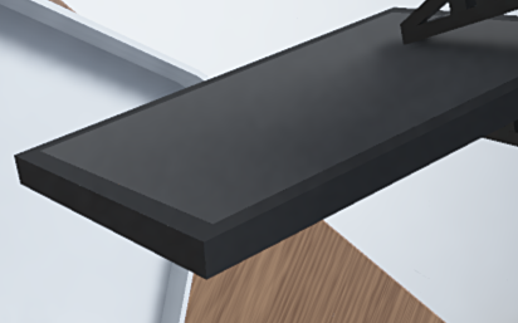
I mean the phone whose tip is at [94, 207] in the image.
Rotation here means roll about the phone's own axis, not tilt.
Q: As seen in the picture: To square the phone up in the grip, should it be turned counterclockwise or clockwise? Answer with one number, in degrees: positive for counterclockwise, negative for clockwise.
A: 20
